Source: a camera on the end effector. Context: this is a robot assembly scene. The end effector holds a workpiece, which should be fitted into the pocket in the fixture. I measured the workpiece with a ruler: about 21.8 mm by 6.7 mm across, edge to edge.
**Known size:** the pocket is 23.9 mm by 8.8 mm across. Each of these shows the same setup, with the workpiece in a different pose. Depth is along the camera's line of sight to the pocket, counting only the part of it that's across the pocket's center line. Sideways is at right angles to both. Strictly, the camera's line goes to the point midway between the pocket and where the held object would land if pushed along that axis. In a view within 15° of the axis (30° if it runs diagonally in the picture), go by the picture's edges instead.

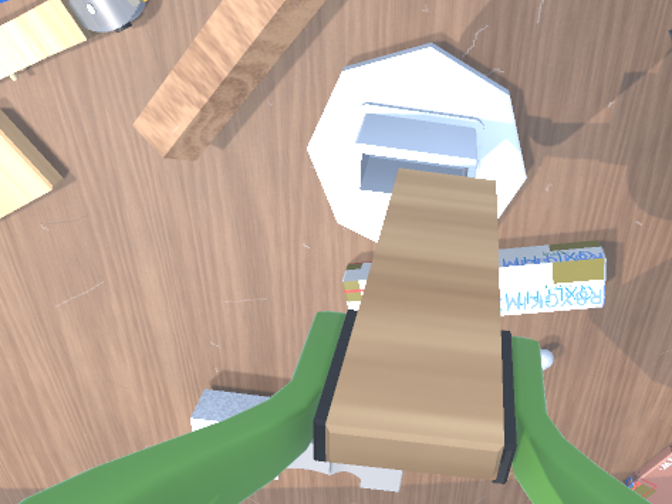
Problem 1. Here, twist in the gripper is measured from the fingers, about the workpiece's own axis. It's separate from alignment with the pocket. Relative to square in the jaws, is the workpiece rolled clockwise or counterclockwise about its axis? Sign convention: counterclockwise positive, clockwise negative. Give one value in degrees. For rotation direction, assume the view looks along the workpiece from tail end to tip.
1

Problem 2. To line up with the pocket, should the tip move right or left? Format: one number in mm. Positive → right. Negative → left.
-7.5
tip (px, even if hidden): (446,187)
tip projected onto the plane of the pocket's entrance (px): (446,183)
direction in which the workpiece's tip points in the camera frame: [0.04, -0.60, 0.80]

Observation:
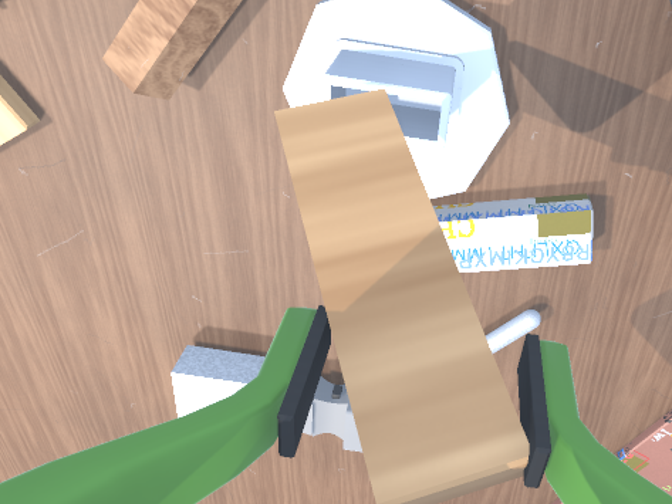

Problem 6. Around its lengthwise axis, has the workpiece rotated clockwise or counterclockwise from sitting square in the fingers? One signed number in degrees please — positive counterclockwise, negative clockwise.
7

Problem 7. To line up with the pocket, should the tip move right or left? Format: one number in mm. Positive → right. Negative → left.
9.8
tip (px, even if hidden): (332,111)
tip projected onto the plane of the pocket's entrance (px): (343,91)
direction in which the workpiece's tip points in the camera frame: [-0.31, -0.81, 0.49]

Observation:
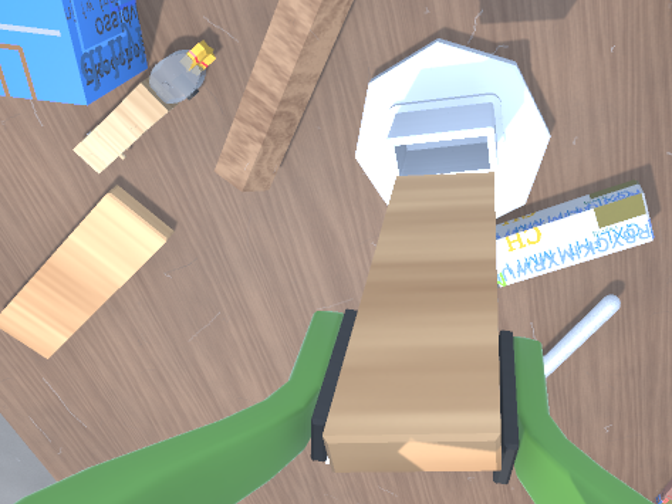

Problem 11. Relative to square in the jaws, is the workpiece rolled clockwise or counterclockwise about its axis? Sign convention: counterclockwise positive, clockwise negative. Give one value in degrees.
12

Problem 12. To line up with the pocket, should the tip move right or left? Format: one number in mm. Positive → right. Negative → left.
-1.9
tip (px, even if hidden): (446,186)
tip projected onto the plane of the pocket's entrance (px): (451,148)
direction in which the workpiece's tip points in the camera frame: [0.04, -0.60, 0.80]
